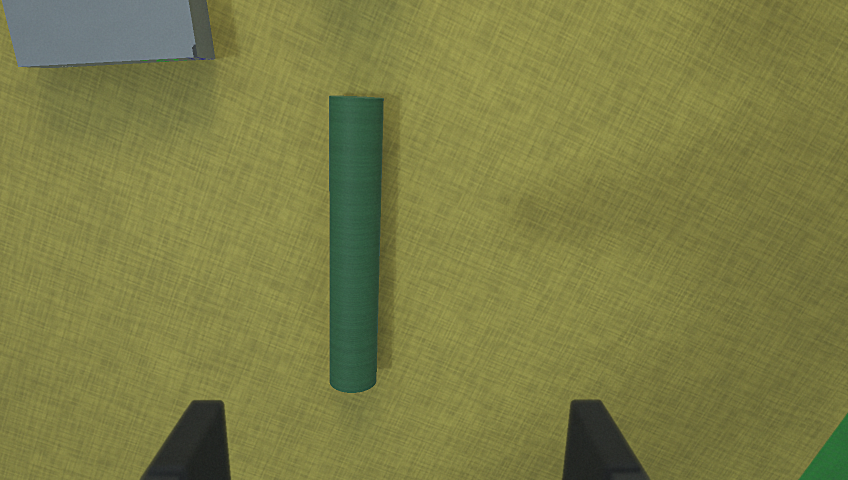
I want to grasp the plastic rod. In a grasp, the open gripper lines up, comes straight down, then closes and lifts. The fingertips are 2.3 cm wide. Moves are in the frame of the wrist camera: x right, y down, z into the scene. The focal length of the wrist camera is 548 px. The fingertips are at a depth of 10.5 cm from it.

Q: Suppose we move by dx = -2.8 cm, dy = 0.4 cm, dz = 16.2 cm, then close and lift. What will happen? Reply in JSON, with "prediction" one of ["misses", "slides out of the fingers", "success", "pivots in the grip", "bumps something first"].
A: {"prediction": "success"}

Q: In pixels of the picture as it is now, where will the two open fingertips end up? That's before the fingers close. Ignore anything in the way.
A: (290, 334) and (422, 335)

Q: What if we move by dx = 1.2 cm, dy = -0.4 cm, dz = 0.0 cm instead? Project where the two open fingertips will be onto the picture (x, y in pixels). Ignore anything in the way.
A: (293, 438) and (625, 437)

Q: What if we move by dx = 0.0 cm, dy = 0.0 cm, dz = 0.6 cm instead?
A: (240, 448) and (556, 446)

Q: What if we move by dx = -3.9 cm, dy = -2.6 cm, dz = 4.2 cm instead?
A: (140, 300) and (381, 301)

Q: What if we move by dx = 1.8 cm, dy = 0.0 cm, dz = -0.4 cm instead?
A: (318, 467) and (661, 465)

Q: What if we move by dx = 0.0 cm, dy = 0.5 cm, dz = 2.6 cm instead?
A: (268, 437) and (536, 436)

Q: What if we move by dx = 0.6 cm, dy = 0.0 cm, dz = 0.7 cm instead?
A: (273, 445) and (583, 443)

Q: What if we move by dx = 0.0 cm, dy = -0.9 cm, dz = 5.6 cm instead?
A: (297, 353) and (516, 354)
